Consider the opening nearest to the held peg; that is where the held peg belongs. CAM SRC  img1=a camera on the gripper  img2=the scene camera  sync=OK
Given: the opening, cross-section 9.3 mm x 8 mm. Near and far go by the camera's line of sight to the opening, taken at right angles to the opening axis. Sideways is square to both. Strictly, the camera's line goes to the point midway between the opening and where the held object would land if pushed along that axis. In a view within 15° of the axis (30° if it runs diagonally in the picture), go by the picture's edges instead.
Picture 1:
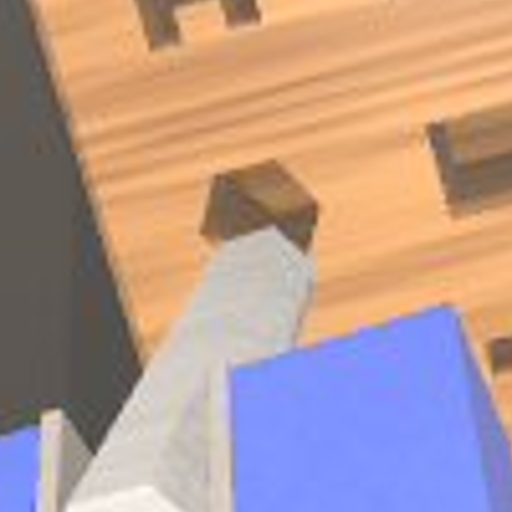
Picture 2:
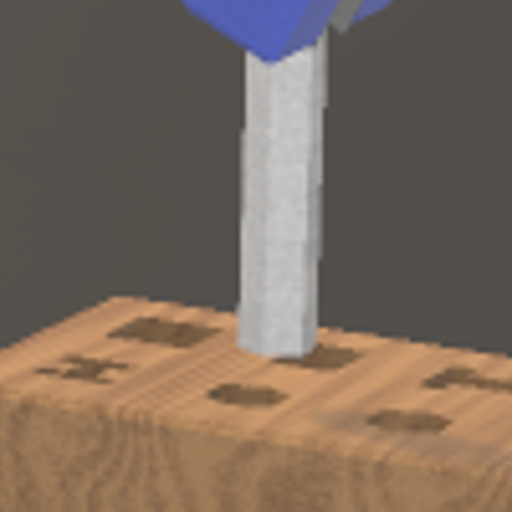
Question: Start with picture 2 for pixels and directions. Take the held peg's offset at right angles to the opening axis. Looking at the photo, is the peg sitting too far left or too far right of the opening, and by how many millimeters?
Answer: Too far right, 2.9 mm
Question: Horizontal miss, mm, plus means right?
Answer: 2.9 mm
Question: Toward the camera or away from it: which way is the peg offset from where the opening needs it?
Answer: Toward
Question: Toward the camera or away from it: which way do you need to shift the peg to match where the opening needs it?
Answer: Away
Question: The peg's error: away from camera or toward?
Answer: Toward the camera.
